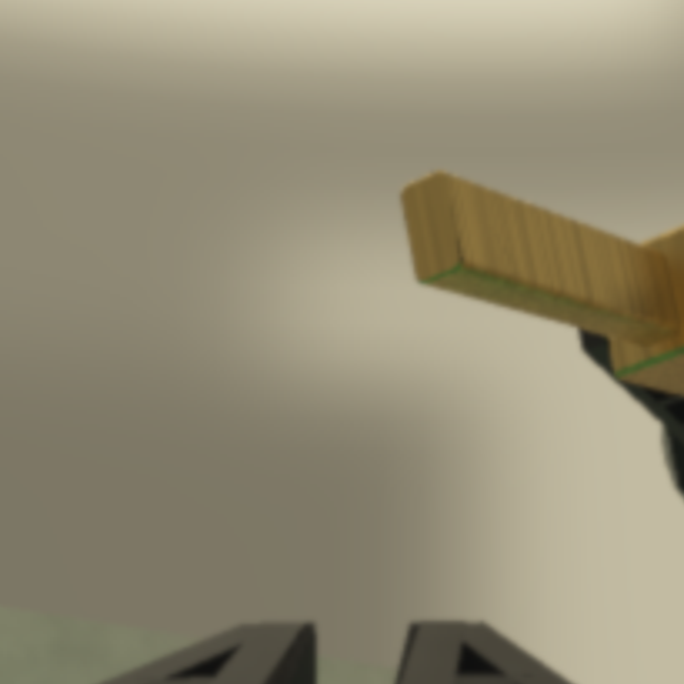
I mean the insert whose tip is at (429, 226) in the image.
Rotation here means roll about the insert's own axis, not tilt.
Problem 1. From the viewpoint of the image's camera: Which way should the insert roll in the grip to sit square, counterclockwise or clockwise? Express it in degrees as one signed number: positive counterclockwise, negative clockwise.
-1
